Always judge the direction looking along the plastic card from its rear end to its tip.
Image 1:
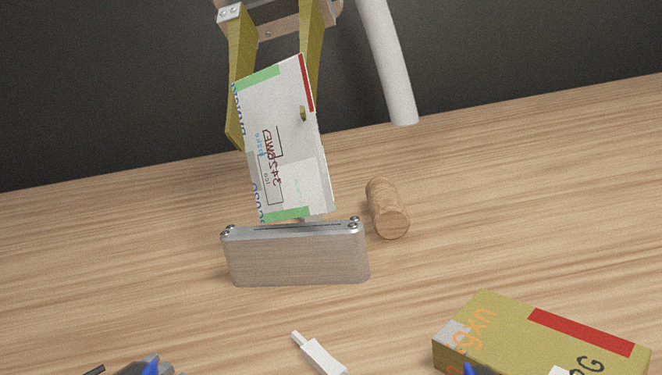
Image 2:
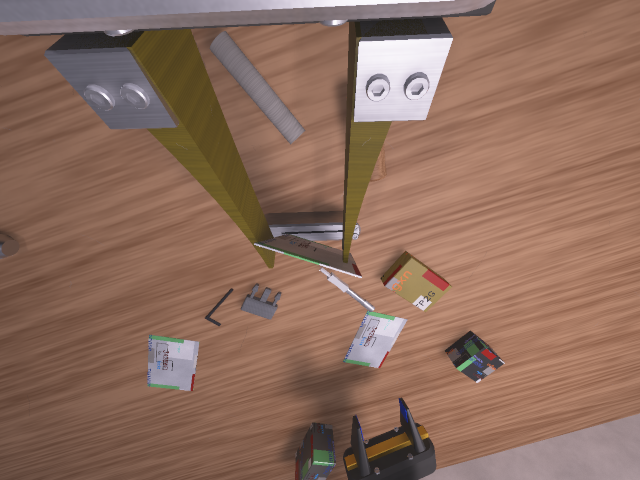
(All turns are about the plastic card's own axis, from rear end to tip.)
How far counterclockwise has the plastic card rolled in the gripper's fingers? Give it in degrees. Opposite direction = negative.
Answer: -18
